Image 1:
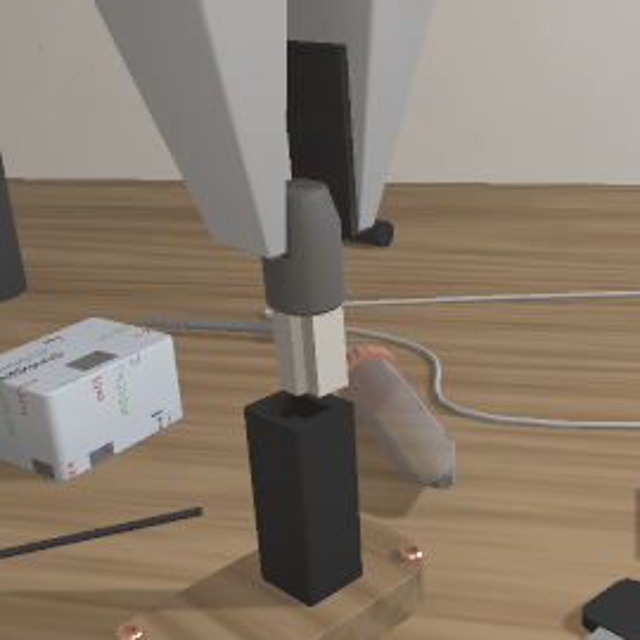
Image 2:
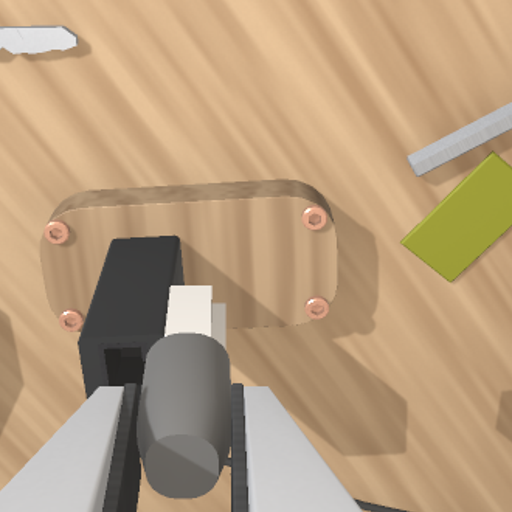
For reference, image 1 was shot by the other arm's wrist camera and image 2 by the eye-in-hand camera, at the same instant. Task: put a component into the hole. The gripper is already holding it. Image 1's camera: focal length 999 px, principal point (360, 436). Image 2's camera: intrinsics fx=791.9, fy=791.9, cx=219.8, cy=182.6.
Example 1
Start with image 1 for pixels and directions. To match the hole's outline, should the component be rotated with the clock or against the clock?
against
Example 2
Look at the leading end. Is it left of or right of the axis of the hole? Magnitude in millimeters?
right, 3 mm
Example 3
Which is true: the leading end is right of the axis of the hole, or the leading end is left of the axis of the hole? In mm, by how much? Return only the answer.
right, 3 mm
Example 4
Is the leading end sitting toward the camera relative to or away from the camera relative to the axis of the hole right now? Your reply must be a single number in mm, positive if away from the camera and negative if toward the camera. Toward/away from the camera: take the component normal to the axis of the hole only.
-28
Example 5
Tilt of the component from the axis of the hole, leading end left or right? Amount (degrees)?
right, 1°
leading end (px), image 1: (313, 383)
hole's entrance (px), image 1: (298, 405)
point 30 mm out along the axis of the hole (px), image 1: (287, 267)
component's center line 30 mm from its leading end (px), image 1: (298, 216)
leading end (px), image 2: (191, 315)
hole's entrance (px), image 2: (125, 374)
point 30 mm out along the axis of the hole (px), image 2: (101, 486)
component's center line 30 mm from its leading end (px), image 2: (183, 440)
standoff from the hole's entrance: 17 mm
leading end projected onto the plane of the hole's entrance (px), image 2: (196, 266)
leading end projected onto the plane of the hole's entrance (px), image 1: (319, 467)
